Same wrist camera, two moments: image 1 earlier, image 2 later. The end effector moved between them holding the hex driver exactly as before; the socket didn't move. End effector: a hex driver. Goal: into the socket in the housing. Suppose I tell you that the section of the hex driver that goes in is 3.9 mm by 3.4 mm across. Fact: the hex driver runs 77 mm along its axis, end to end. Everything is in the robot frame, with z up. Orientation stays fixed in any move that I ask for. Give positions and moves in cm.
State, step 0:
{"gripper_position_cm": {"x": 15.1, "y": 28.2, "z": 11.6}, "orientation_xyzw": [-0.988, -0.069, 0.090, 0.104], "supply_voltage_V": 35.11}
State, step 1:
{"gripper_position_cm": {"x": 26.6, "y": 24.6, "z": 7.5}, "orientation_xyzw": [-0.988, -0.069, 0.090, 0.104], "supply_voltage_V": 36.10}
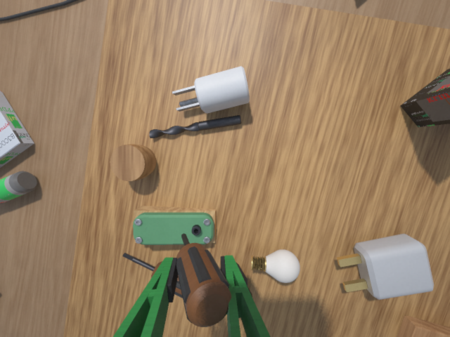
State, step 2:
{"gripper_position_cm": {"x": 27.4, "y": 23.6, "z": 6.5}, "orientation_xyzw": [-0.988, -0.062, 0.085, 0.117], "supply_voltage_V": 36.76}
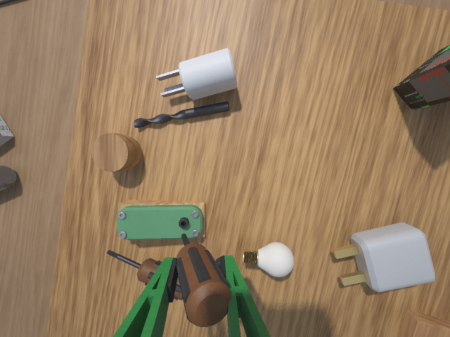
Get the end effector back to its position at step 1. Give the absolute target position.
{"x": 26.6, "y": 24.6, "z": 7.5}
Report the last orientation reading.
[-0.988, -0.062, 0.085, 0.117]
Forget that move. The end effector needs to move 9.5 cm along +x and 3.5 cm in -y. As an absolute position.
{"x": 36.9, "y": 20.1, "z": 6.5}
